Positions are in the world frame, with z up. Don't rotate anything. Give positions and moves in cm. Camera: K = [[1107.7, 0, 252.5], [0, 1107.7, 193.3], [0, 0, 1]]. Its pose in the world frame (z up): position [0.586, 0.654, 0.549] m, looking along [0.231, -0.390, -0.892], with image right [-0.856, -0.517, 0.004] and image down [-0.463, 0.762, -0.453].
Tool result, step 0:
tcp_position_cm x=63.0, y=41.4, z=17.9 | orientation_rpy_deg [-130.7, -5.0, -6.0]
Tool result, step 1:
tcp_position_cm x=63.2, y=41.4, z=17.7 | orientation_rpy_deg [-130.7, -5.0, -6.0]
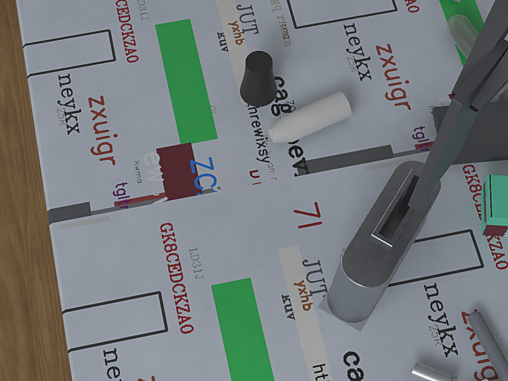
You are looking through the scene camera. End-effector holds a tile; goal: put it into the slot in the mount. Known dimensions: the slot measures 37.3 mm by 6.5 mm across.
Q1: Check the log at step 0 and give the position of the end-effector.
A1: x=63.0, y=41.4, z=17.9
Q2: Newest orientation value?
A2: [-130.7, -5.0, -6.0]
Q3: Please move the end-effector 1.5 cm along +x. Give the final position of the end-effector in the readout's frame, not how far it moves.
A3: x=64.7, y=41.4, z=17.7
